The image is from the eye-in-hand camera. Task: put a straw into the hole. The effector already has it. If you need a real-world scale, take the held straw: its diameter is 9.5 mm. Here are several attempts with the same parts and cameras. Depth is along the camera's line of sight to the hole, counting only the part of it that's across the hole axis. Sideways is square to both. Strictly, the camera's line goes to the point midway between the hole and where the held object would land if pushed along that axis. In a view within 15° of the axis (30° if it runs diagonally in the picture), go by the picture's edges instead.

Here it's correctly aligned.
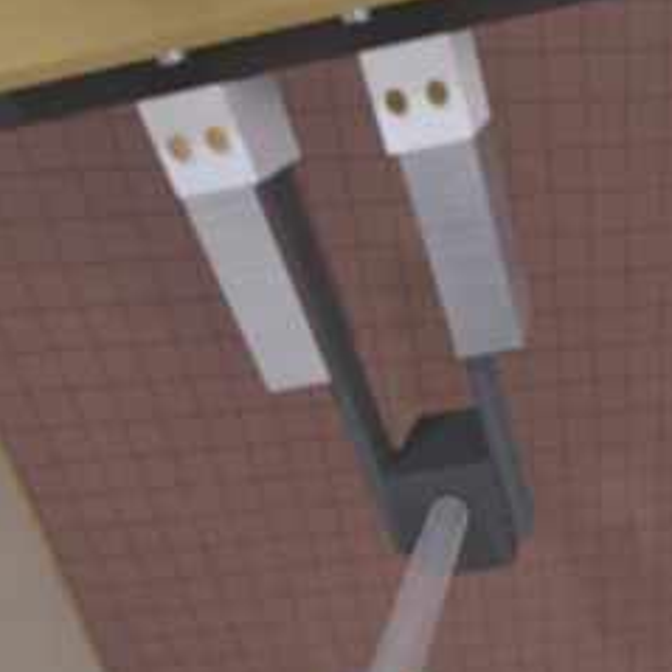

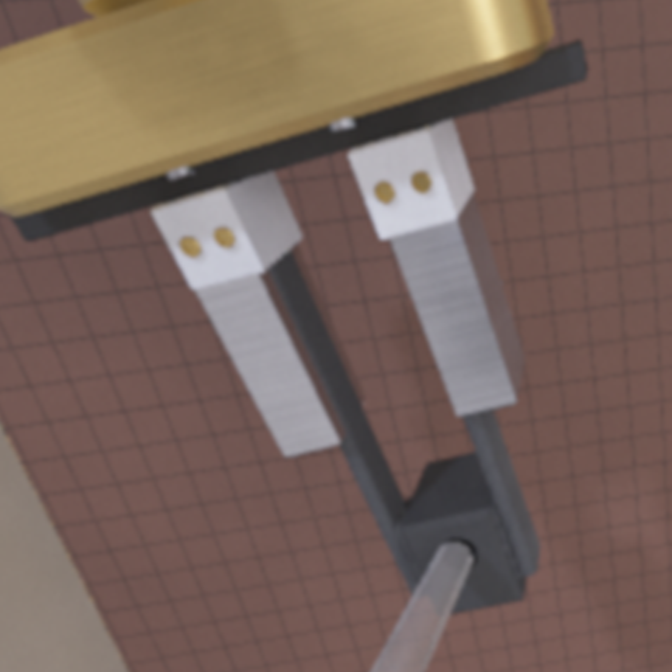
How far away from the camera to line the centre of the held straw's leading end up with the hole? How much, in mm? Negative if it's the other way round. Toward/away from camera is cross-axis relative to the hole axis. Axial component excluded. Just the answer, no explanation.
2
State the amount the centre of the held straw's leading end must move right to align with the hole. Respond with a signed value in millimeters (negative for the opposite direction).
1
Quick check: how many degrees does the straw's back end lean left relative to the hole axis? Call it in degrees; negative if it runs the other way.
3.7
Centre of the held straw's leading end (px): (454, 558)
